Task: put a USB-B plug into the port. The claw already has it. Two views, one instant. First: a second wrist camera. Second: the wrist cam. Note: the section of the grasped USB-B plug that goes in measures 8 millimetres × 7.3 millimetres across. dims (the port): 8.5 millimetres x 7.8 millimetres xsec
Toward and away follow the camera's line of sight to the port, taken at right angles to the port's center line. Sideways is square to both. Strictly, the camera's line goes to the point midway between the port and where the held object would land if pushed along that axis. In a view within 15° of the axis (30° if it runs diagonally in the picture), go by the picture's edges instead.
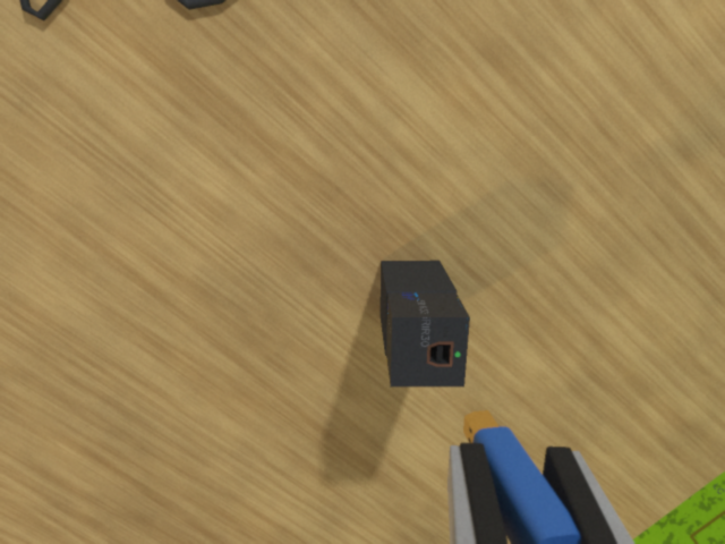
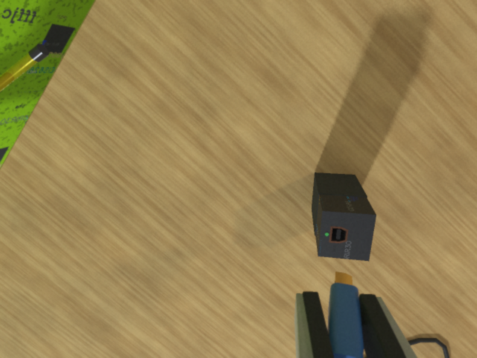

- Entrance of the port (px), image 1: (440, 354)
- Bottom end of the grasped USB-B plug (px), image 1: (475, 422)
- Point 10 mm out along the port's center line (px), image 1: (444, 367)
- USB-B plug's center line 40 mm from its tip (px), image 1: (540, 531)
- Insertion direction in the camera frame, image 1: [-0.02, -0.32, 0.95]
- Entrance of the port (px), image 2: (338, 235)
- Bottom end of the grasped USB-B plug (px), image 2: (342, 279)
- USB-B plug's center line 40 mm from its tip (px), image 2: (344, 351)
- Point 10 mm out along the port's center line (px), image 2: (341, 244)
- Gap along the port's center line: 42.2 mm
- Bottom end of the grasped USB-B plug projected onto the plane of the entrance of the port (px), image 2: (332, 234)
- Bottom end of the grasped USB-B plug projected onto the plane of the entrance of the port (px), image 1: (448, 354)
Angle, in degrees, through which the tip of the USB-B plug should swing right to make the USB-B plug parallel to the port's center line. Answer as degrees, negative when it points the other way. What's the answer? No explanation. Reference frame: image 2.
-7
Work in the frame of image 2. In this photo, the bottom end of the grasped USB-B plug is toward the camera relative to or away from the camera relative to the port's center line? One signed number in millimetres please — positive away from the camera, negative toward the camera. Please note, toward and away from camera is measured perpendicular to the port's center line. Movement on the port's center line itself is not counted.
-1.1
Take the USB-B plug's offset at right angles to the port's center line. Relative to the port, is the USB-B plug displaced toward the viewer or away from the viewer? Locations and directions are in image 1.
Away from the viewer
